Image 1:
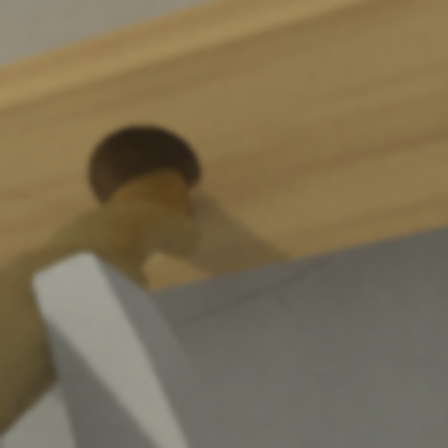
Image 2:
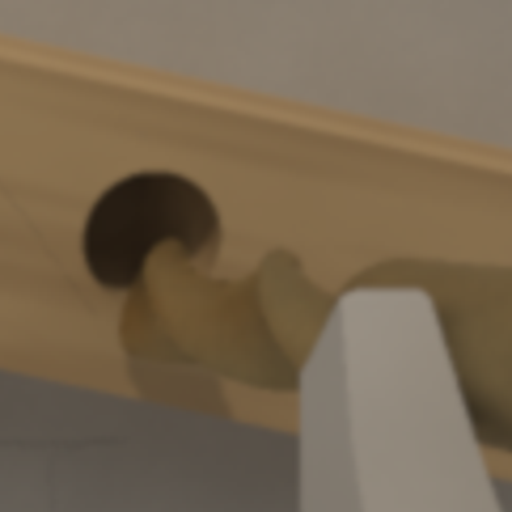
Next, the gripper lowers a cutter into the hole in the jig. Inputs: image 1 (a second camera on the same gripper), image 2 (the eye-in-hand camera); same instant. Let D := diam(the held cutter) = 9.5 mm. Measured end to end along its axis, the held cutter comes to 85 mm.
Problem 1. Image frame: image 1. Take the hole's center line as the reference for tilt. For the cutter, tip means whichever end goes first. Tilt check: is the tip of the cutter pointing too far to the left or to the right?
right

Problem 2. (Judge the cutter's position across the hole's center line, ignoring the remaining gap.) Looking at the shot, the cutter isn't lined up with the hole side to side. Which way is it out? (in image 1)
Right

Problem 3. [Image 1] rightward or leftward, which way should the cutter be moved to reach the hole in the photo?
leftward

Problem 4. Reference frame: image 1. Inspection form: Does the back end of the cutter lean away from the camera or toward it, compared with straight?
The back end leans 8.4° toward the camera.

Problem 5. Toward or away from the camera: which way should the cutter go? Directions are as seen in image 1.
Toward the camera

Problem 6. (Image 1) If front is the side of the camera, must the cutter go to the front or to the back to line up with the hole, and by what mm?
To the front, 3 mm.

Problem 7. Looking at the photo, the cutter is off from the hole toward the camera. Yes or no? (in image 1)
No
